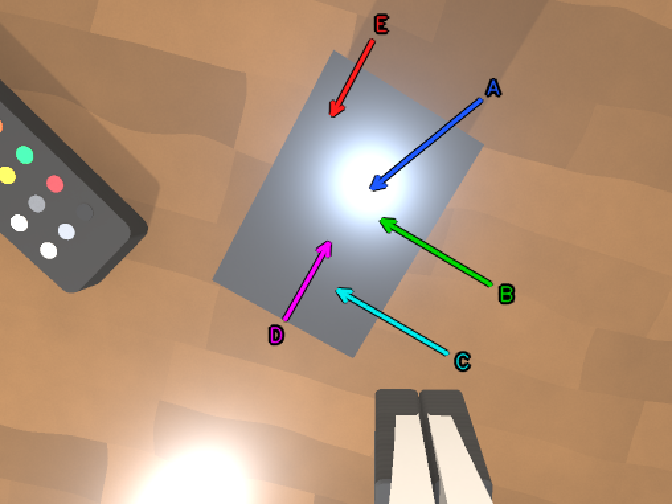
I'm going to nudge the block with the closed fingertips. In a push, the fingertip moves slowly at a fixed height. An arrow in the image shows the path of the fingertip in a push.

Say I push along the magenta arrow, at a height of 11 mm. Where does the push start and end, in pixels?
From (285, 319) to (328, 243)

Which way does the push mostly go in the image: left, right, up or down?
up

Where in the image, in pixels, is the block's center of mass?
(349, 207)

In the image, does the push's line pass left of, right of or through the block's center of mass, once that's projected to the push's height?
Through it

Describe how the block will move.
It slides along with almost no turn.
